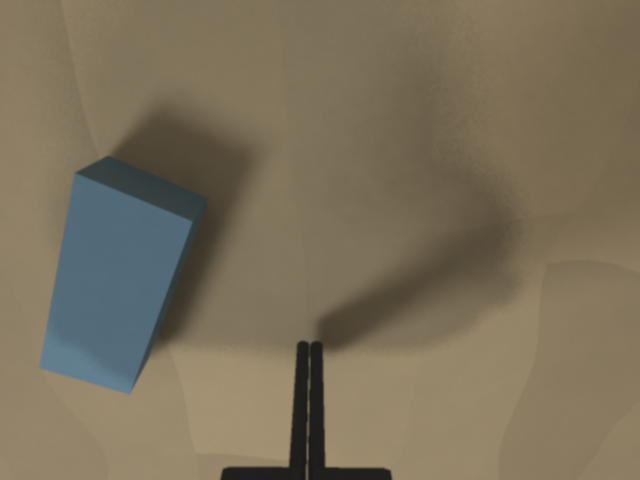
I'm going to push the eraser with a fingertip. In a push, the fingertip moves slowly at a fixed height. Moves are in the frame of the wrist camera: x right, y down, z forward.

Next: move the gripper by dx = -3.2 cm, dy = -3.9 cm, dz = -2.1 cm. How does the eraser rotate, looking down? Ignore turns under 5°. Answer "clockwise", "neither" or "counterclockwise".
counterclockwise

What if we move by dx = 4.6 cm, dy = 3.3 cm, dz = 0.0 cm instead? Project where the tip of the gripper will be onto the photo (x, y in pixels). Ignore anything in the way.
(472, 474)

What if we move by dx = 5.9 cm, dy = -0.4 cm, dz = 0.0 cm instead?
(520, 345)
